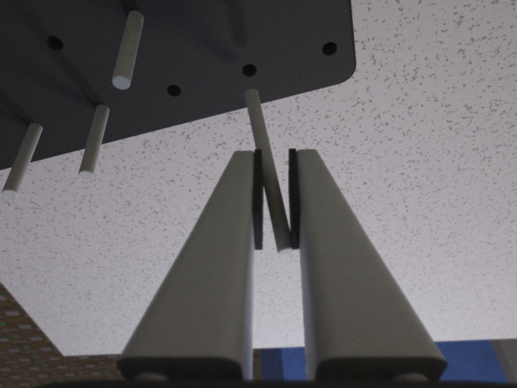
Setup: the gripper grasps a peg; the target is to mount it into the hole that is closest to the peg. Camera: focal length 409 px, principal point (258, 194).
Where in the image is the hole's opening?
(249, 70)
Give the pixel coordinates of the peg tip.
(251, 93)
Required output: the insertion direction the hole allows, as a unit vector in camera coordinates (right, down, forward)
[-0.07, -0.78, 0.62]
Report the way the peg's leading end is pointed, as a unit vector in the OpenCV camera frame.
[-0.17, -0.85, 0.50]
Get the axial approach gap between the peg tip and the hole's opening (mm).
10.3 mm
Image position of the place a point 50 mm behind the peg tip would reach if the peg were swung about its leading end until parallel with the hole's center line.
(262, 218)
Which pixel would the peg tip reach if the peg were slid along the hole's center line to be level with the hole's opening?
(249, 74)
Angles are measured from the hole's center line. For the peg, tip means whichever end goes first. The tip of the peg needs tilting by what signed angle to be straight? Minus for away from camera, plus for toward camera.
-8°
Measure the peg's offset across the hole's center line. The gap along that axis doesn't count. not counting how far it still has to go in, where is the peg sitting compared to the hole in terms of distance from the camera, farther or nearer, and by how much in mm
farther, 1.5 mm
